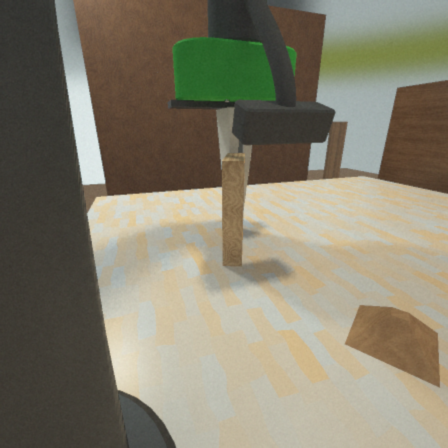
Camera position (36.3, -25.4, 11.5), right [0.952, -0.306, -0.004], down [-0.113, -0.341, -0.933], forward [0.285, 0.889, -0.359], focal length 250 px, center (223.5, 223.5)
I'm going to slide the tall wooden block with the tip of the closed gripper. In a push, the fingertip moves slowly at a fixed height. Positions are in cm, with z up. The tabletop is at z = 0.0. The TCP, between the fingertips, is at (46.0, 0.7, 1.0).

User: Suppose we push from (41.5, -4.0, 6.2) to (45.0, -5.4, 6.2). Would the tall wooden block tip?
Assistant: Yes
